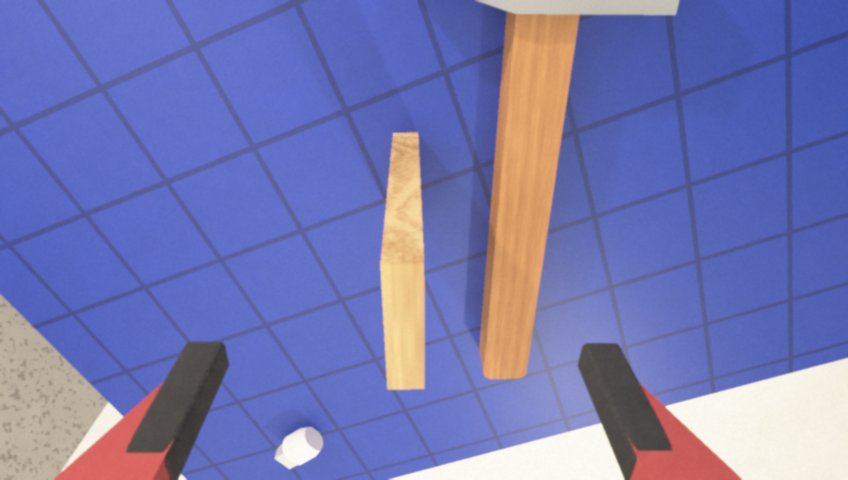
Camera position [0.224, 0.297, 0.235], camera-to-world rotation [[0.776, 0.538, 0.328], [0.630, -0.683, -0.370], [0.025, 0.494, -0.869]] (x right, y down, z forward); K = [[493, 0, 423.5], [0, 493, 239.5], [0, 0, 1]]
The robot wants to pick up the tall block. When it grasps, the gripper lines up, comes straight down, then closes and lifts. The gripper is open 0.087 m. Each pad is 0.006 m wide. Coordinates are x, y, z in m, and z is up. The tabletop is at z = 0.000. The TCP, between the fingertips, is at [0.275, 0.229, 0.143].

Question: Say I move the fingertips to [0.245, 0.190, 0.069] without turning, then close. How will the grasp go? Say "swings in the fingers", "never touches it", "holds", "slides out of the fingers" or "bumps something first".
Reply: bumps something first

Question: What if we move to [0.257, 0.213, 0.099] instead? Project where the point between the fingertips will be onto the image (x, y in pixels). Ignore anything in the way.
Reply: [332, 264]
